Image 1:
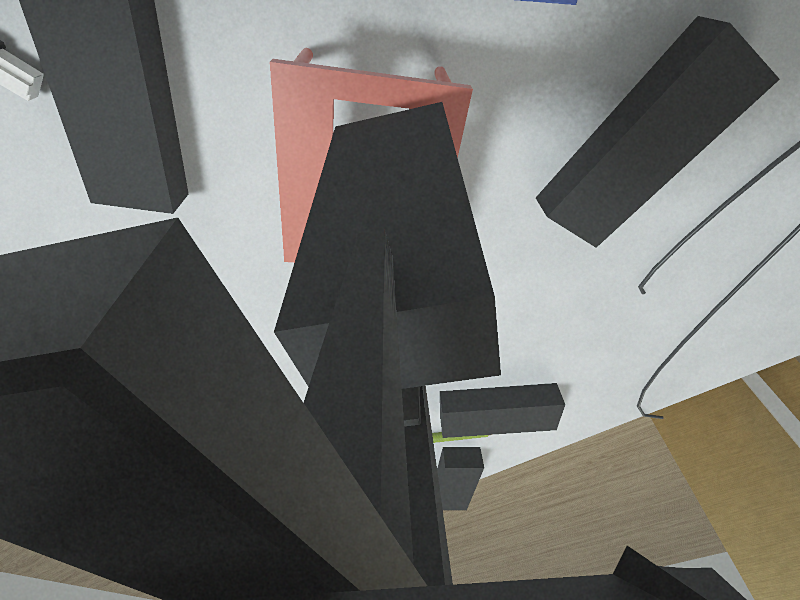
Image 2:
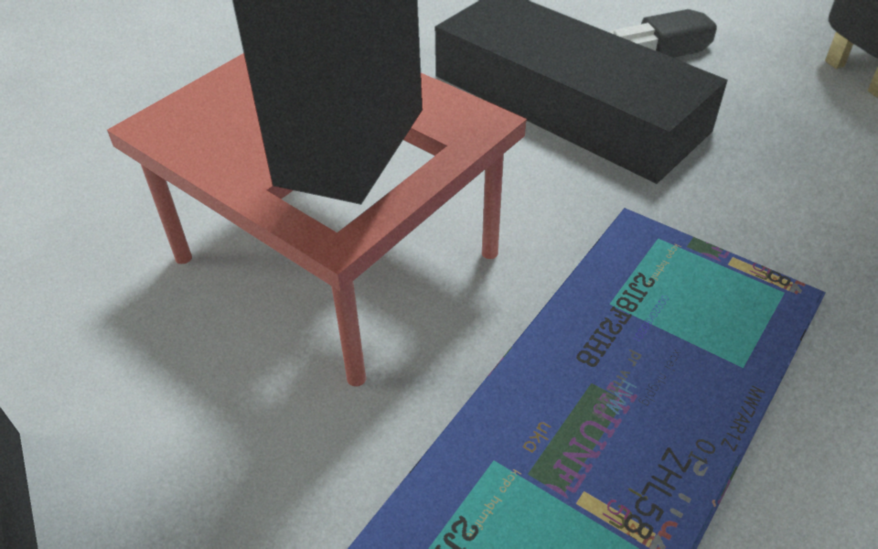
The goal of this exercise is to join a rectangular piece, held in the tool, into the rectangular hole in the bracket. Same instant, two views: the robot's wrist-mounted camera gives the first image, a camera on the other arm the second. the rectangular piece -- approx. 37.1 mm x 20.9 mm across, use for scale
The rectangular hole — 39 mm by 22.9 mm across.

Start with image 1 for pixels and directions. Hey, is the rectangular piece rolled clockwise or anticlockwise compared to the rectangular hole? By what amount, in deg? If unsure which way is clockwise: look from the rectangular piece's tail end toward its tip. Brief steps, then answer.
Across its tip, its midline runs from (344, 155) to (446, 132)
Matched to the rectangular hole, that would run from (342, 137) to (446, 150)
So it's rolled about 20° anticlockwise
Answer: Anticlockwise, 20 deg
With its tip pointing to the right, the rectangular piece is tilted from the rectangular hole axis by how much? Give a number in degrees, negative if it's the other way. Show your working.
Tip at (394, 144)
50 mm back along its center line: (394, 219)
If it were straight, that would be at (399, 214)
The difference has a component of 4.6 px to the left
At about 3.81 px/mm, that's 4.6 / 3.81 = 1.2 mm
Its tail end leans asin(1.2 / 50) = 1° that way, so its tip points to the right
Answer: 1
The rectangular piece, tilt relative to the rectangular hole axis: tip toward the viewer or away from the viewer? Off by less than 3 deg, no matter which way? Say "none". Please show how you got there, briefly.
If it were straight, the rectangular piece would be seen about 20° from end-on
It's seen about 22° from end-on
Its tail end leans 22 - 20 = 2° away from the viewer, so its tip points toward the viewer
Answer: none
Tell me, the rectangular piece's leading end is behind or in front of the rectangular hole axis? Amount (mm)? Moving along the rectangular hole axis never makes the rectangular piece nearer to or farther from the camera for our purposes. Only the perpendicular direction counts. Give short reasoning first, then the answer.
Image 1: tip at (394, 144), rectangular hole at (385, 138)
Image 2: tip at (351, 145), rectangular hole at (359, 167)
Let g be the gap along the axis, d the offset away from image 1's camera, and s the offset to the right in image 1
s ≈ 3.4 mm
In image 1 it looks 1.9 mm out along the axis: 0.33 g + 0.94 d - 0.03 s = 1.9
In image 2 it looks 5.0 mm out along the axis: 0.78 g + 0.39 d - 0.49 s = 5.0
Solving: g = 9.1 mm, d = -1.1 mm
Answer: In front, 1.1 mm
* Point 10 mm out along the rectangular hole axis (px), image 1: (385, 148)
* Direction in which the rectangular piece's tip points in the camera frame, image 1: [-0.01, -0.68, 0.74]
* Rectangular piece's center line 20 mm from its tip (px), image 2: (341, 67)
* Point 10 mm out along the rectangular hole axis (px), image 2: (355, 133)
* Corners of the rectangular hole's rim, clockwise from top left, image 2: (266, 190), (378, 111), (447, 145), (337, 232)
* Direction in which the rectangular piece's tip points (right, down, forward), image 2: [0.02, 0.71, 0.70]
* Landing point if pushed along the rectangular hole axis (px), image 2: (355, 176)
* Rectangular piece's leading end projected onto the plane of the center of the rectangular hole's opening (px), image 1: (394, 135)
